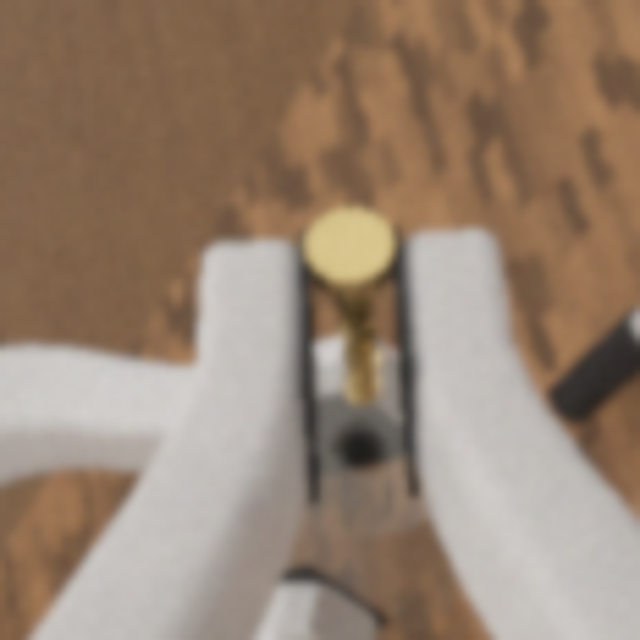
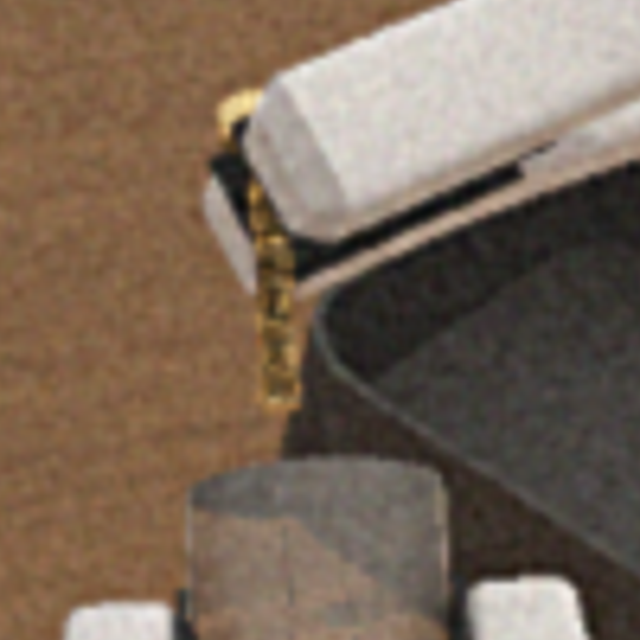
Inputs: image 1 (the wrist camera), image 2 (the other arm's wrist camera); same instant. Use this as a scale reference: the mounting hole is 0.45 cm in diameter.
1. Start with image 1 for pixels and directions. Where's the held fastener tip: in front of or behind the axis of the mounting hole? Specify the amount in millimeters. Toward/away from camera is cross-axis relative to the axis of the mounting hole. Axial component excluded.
2.1 mm behind
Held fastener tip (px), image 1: (363, 391)
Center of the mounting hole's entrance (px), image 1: (364, 445)
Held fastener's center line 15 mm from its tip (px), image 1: (354, 300)
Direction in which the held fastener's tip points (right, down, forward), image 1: [0.00, 0.54, 0.84]
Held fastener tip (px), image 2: (280, 407)
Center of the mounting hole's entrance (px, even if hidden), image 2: (313, 490)
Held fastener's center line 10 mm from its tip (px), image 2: (273, 276)
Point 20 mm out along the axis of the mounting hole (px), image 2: (298, 228)
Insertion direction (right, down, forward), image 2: [0.07, 0.98, -0.19]
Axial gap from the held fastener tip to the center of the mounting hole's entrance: 6.2 mm
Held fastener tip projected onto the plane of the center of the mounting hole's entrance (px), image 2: (285, 490)
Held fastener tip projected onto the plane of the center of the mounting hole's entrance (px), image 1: (364, 425)
